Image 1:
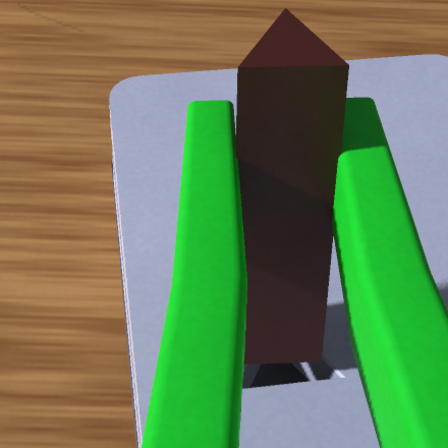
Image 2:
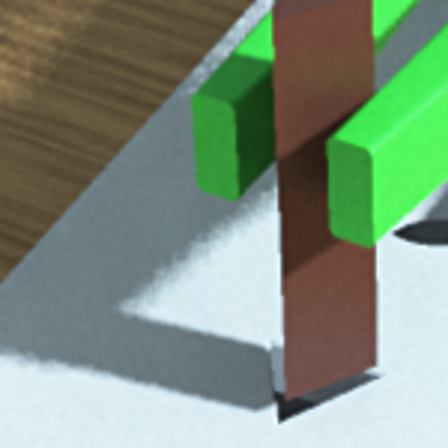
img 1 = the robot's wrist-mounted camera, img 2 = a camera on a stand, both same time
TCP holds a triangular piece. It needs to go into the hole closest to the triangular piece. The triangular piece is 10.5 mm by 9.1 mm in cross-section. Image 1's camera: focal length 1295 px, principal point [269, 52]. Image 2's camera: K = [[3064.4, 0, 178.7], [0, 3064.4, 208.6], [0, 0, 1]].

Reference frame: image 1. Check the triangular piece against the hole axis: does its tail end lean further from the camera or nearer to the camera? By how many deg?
0°
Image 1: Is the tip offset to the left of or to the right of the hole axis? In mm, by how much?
Left, 1 mm
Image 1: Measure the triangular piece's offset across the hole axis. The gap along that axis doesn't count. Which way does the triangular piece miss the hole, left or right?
left
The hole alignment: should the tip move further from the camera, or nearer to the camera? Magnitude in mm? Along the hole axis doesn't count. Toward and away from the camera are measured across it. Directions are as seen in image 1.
0 mm
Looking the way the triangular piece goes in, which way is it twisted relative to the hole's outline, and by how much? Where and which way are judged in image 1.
Clockwise, 5°
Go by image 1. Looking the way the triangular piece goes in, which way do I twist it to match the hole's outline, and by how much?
Counterclockwise, 5°
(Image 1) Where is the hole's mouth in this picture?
[283, 356]
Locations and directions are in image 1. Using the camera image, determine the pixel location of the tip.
[274, 342]
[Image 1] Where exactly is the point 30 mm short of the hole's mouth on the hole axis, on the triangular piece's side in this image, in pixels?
[295, 172]
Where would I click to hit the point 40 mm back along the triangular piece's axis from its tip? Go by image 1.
[289, 78]
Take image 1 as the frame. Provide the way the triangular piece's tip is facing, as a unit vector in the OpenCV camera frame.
[-0.03, 0.78, 0.63]
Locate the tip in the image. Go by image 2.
[316, 366]
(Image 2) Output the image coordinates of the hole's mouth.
[309, 379]
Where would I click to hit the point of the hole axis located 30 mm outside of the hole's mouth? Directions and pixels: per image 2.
[301, 133]
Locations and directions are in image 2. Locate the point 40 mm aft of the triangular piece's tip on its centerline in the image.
[307, 28]
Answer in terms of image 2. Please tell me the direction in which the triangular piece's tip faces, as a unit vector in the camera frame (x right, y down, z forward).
[0.05, 0.80, 0.60]
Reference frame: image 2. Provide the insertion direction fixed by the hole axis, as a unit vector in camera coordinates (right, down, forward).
[0.05, 0.80, 0.60]
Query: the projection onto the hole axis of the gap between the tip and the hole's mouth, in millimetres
2 mm
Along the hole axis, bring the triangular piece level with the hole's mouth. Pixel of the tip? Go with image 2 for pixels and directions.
[317, 384]
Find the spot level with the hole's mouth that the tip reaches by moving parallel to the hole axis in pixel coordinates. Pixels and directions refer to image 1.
[273, 354]
